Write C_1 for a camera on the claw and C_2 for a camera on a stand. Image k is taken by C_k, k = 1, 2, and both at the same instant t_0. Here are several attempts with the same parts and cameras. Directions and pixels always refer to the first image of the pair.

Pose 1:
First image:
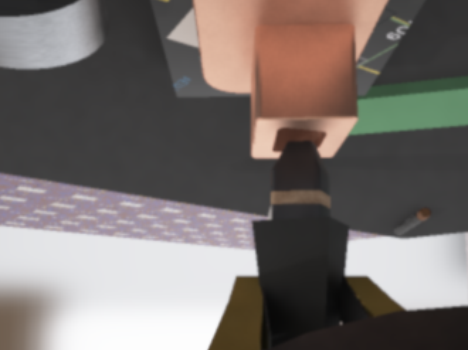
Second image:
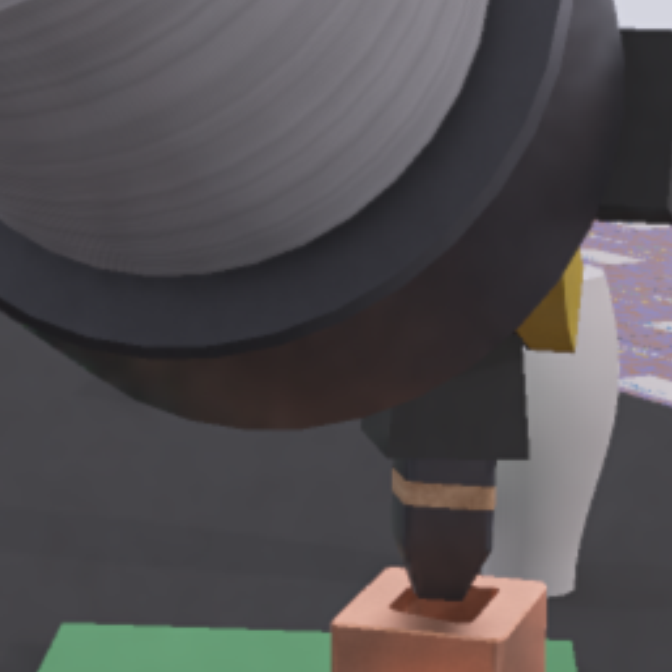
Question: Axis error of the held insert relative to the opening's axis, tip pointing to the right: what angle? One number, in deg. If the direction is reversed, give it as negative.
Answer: +1
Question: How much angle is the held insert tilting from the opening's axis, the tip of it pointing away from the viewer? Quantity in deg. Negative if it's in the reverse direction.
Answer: -3
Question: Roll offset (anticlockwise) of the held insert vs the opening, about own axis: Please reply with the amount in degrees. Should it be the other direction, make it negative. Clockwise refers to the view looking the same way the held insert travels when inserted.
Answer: +24
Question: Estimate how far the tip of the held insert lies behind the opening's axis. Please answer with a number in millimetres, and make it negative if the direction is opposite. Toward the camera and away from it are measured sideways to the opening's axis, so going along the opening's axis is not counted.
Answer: +2
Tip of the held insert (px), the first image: (302, 144)
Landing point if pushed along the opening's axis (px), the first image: (302, 142)
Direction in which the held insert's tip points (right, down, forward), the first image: [0.00, -1.00, 0.05]

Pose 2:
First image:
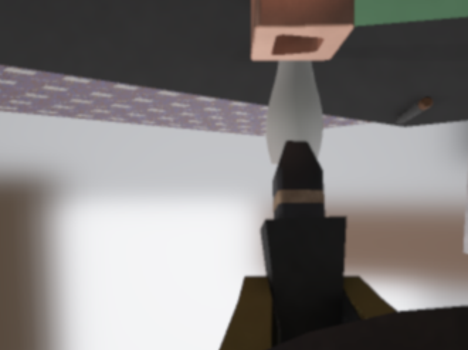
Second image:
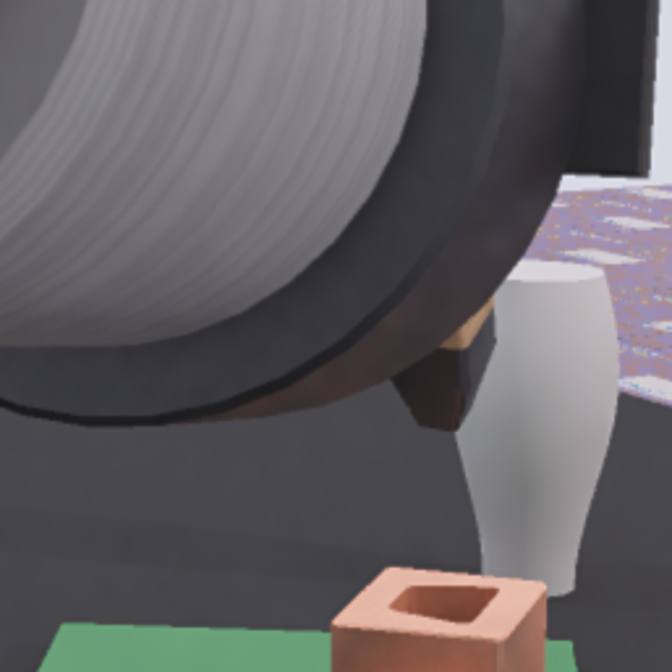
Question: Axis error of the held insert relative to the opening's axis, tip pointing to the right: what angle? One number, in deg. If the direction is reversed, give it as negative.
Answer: -3
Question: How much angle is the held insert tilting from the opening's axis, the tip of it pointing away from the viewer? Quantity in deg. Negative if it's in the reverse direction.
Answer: +10
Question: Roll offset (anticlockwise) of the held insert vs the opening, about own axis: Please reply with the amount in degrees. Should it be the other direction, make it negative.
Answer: 0
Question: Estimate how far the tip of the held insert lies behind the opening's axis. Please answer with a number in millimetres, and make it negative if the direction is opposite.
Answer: -5
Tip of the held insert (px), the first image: (295, 145)
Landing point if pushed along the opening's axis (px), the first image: (296, 40)
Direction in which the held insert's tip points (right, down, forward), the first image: [-0.04, -1.00, 0.07]

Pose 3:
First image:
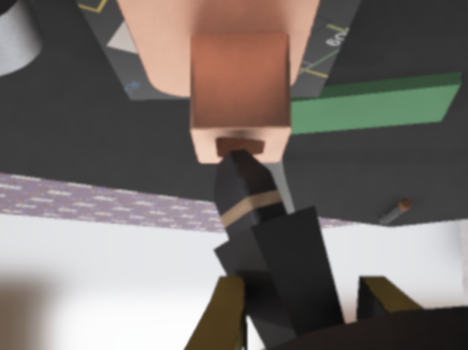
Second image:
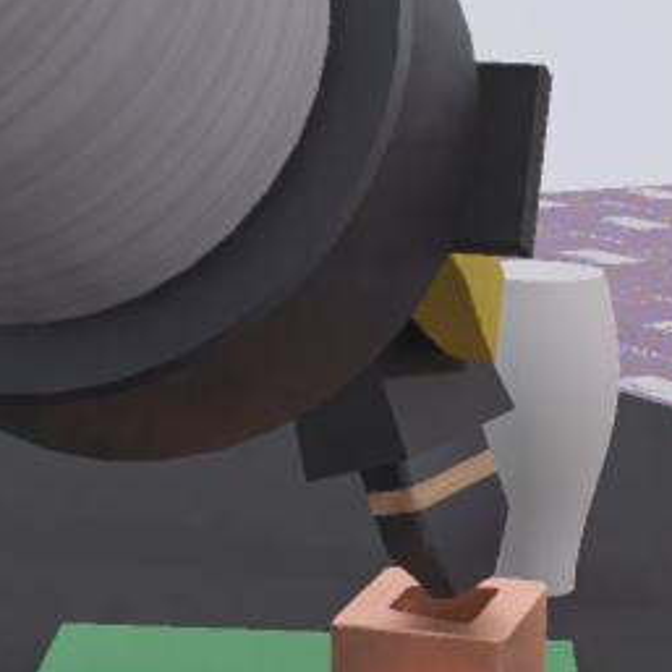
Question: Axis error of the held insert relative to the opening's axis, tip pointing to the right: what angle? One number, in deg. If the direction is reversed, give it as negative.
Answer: -21
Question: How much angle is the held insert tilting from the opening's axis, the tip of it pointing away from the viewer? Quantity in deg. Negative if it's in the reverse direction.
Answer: 0
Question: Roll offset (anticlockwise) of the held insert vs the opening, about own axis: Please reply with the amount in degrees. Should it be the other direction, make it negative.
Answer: -25
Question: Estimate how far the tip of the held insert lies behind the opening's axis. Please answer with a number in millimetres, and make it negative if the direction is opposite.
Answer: +2
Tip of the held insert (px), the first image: (232, 155)
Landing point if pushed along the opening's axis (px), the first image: (232, 150)
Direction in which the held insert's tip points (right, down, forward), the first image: [-0.36, -0.93, 0.08]

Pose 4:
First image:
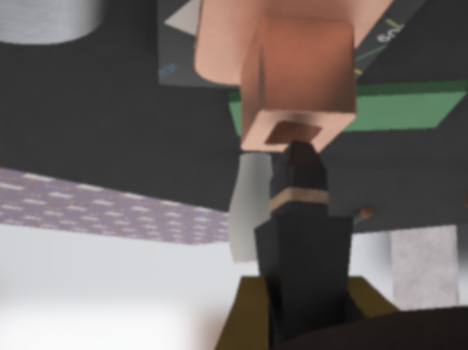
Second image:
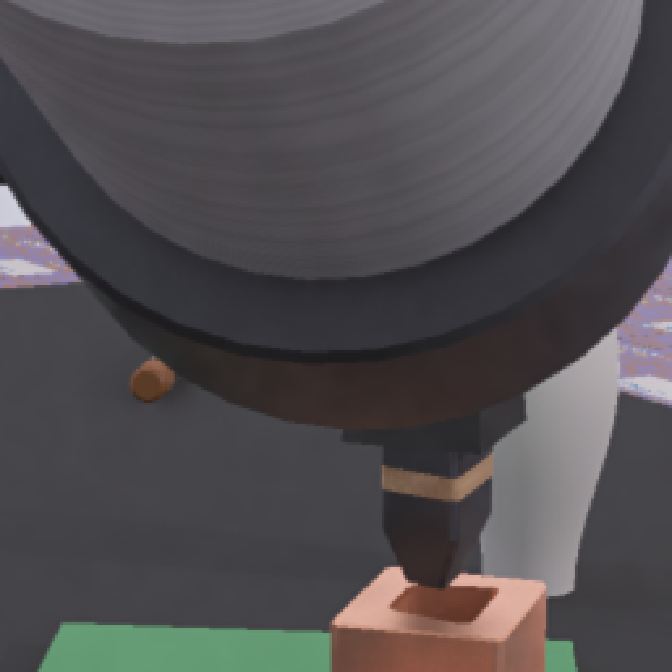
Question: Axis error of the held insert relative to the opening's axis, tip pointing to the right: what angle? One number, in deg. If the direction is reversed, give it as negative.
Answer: 0
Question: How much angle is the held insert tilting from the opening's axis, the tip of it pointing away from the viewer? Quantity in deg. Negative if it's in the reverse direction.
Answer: 0
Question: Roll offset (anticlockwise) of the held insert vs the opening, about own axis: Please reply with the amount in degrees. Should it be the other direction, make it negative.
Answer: -3
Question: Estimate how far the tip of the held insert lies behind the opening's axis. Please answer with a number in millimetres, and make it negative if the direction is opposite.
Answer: +2
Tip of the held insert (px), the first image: (298, 146)
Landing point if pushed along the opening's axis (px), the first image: (298, 136)
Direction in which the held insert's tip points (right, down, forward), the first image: [0.00, -0.99, 0.10]
